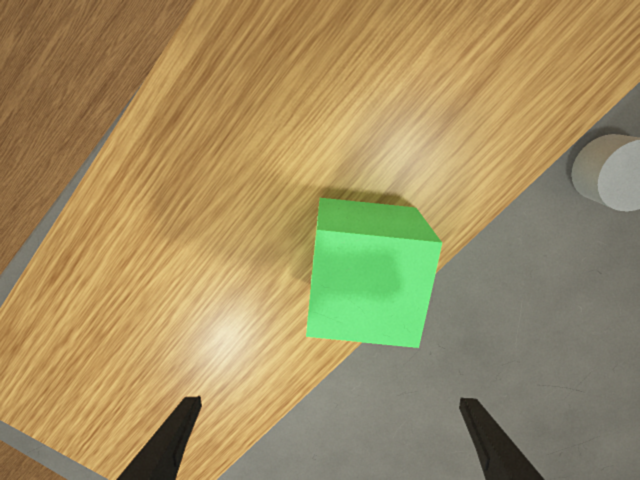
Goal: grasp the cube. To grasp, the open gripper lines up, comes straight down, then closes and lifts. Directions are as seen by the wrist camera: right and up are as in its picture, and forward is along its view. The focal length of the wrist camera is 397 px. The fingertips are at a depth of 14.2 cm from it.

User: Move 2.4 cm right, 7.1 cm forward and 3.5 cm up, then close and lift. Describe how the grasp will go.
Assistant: It's held firmly, and lifts cleanly.
